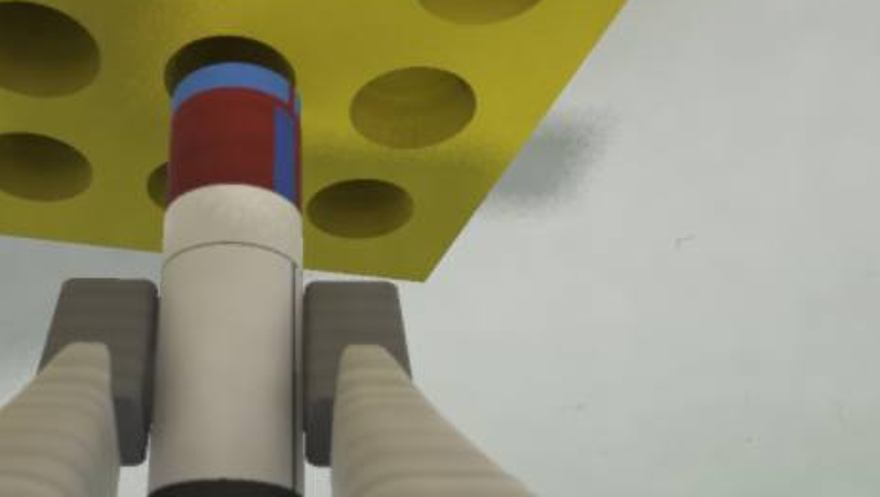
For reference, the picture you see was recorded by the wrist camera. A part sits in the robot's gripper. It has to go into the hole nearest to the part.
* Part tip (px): (237, 104)
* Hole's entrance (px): (230, 82)
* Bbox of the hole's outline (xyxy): [163, 35, 295, 124]
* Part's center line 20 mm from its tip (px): (232, 260)
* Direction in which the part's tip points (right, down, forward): [-0.01, -0.90, 0.44]
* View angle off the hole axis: 49 degrees
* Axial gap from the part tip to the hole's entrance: 2.3 mm
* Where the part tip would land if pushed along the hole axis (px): (237, 88)

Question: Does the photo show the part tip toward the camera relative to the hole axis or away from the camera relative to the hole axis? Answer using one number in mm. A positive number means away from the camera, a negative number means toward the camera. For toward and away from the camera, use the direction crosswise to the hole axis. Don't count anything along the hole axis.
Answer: +0.9

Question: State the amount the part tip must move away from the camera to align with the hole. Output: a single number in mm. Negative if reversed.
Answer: -0.9
